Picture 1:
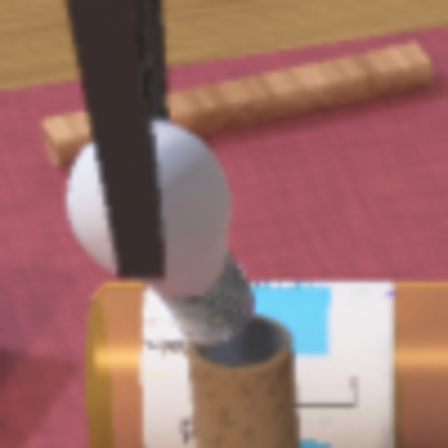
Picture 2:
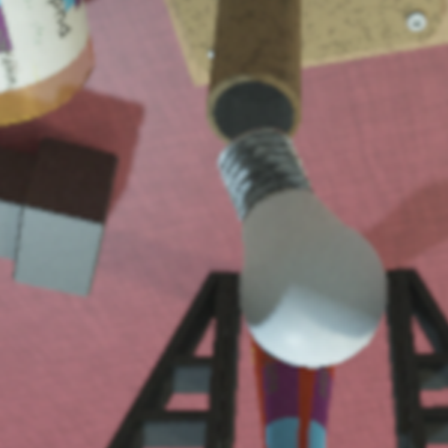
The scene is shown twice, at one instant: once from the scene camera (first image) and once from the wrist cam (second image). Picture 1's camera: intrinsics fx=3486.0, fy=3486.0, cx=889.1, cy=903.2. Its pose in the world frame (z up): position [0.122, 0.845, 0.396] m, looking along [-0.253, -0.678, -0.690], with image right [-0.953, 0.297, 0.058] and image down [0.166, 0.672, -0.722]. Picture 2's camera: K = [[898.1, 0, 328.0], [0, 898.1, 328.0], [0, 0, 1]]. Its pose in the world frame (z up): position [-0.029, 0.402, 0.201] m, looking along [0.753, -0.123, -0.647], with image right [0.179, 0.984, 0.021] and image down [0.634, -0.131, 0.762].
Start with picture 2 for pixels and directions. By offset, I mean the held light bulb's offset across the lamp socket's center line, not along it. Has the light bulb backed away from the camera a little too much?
Yes
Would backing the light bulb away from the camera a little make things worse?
Yes
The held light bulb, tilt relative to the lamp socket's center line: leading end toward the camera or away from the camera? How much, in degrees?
toward, 14°
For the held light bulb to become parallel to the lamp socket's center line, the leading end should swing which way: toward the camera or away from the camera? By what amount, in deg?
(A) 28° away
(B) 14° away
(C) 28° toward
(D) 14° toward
B
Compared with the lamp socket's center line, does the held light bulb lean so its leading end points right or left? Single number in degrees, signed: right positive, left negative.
-22
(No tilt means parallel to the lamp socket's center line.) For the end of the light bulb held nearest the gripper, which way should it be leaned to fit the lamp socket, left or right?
left
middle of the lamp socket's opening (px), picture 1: [239, 340]
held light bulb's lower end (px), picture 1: [214, 309]
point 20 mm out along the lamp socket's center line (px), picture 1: [230, 234]
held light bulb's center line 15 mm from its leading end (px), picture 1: [182, 256]
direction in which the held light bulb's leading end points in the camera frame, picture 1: [0.16, 0.40, 0.90]
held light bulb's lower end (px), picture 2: [254, 152]
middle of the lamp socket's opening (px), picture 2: [253, 115]
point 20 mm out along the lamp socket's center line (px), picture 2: [249, 190]
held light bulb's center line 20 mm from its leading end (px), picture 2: [293, 245]
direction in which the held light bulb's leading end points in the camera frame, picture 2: [-0.36, -0.85, 0.38]
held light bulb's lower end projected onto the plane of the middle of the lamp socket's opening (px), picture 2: [255, 131]
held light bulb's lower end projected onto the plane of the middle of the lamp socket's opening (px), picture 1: [217, 341]
